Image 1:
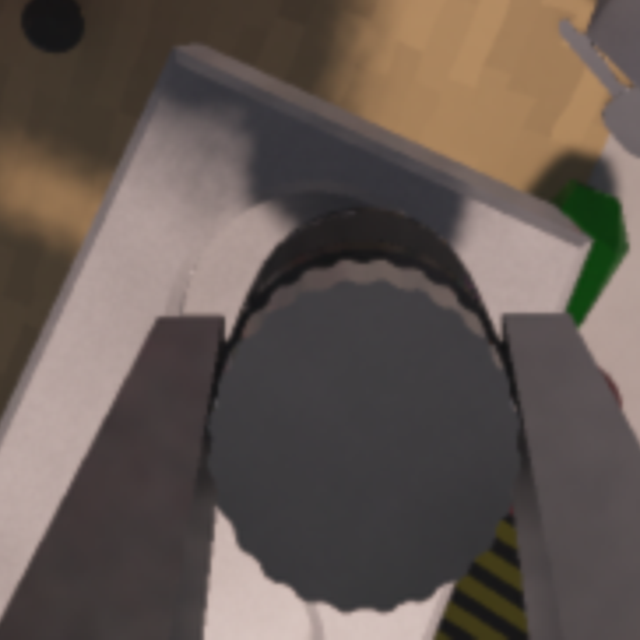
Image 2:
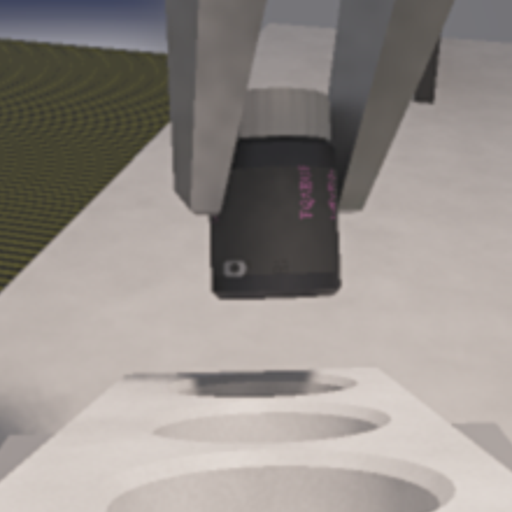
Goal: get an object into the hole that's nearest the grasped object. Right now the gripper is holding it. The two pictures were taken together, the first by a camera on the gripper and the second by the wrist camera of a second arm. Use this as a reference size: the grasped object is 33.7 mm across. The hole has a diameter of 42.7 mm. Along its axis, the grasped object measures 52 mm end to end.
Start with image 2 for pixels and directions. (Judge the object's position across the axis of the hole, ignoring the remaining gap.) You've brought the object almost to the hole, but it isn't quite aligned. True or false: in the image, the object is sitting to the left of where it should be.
False

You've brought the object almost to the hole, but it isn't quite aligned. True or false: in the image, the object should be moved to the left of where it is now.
True

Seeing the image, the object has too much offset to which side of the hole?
The right

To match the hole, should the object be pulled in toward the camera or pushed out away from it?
Pulled in

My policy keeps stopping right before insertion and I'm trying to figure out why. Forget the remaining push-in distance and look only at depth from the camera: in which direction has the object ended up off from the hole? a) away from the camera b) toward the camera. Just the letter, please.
a

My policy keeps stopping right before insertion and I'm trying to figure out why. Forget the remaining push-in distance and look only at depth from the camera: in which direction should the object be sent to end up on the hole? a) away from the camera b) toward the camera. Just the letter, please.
b
